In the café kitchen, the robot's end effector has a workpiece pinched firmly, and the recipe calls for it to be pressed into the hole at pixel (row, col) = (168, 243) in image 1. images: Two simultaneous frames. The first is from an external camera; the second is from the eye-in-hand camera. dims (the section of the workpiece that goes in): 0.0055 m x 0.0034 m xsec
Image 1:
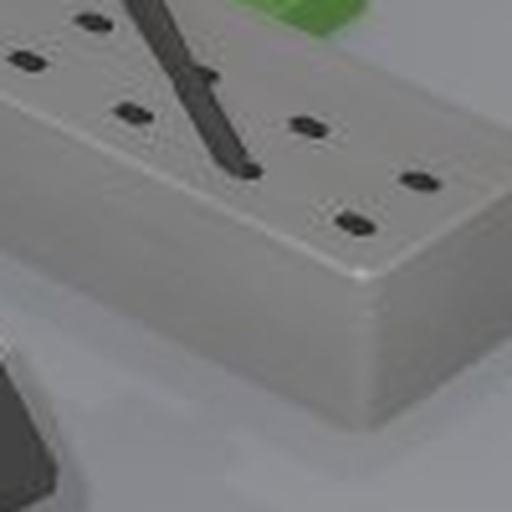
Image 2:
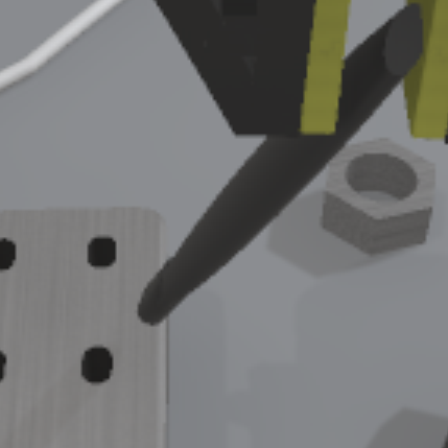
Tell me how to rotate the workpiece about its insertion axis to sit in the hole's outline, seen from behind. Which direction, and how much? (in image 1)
Counterclockwise, 16.1 degrees
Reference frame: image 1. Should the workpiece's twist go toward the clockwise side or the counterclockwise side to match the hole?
counterclockwise
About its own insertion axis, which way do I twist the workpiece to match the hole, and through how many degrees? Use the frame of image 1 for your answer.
Counterclockwise, through 16.1 degrees.
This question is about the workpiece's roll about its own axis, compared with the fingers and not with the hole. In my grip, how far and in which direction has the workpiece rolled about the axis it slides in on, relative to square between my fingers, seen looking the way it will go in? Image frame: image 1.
19.2° clockwise
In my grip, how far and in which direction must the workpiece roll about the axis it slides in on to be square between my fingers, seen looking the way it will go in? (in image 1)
19.2° counterclockwise
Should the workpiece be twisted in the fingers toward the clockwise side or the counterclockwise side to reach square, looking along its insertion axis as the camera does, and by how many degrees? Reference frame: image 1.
the counterclockwise side, 19.2 degrees
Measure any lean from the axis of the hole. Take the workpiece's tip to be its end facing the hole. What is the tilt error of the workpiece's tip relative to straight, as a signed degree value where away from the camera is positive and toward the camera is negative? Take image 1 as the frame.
-5.6°
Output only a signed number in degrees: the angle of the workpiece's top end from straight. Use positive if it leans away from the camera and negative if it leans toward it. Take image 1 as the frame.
5.6
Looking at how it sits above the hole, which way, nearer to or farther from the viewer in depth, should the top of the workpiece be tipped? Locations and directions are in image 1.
Toward the viewer
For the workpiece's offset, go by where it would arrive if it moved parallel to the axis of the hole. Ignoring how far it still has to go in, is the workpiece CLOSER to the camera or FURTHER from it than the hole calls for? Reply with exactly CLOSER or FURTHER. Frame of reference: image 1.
CLOSER
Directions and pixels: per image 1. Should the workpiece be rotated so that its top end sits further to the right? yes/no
yes
